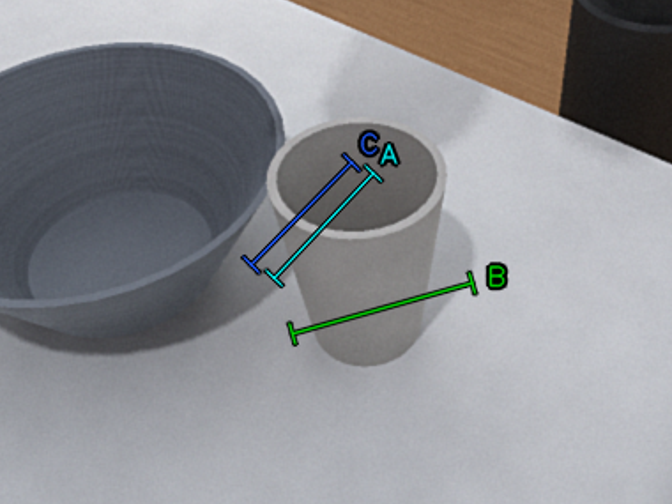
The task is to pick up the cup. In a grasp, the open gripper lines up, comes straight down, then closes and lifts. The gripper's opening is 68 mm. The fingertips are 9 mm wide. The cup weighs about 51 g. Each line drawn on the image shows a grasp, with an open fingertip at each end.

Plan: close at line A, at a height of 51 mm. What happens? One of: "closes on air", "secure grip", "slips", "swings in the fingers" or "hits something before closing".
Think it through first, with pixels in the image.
Open fingertips: (274, 278) and (373, 173)
Way in: clear.
The fingers overlap it by 35 mm from their tips.
Width at the pads: 58 mm
Once gripped, the pads press on it about 20° from head-on.
Weight: about 51 g
Center of mass: (362, 256), 17 mm horizontally from the middle of where it's gripped
The pads can hold that.
Answer: secure grip
